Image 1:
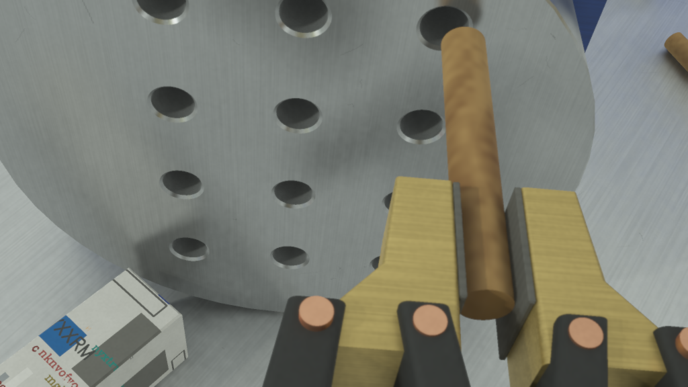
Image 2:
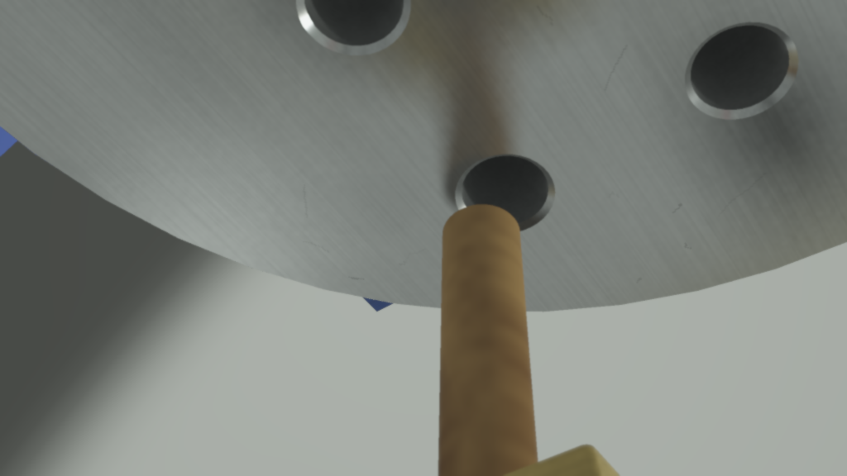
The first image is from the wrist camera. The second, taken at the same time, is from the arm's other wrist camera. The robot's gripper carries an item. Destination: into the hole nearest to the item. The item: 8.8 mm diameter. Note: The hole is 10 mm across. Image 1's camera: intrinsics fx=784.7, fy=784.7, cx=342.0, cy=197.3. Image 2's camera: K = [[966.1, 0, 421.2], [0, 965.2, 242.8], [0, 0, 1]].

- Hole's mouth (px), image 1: (444, 28)
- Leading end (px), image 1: (463, 44)
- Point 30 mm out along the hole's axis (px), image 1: (451, 136)
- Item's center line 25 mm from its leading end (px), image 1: (470, 135)
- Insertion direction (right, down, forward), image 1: [0.04, -0.77, 0.63]
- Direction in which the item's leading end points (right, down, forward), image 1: [0.04, -0.77, 0.63]
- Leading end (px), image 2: (481, 235)
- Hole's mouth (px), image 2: (505, 195)
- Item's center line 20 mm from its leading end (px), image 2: (485, 366)
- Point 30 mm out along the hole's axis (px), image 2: (517, 393)
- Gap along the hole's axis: 4.6 mm
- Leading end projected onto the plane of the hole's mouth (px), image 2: (480, 210)
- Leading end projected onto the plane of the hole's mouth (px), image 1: (462, 29)

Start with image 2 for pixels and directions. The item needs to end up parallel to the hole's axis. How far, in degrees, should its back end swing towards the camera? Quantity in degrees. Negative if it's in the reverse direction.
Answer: 0

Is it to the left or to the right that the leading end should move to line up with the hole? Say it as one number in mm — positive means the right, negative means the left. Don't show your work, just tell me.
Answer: 2.9

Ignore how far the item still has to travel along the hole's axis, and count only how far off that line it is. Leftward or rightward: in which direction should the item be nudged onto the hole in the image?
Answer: Rightward

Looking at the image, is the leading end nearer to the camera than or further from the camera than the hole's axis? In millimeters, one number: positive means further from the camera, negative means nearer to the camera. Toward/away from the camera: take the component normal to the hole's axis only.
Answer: 2.0

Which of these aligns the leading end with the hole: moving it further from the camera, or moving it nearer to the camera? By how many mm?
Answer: 2.0 mm nearer

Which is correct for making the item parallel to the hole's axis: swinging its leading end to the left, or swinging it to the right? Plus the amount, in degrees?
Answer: 0 degrees
